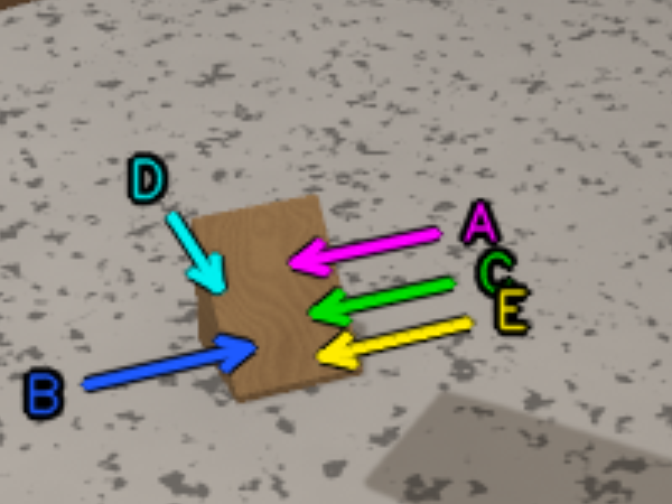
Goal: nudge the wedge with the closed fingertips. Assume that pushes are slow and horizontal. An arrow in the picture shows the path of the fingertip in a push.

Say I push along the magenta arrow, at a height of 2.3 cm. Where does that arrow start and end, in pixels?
From (435, 233) to (296, 263)

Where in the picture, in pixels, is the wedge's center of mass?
(271, 306)

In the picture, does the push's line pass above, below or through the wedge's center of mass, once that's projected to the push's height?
Above it

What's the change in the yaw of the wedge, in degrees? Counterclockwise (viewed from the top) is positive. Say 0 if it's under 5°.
24
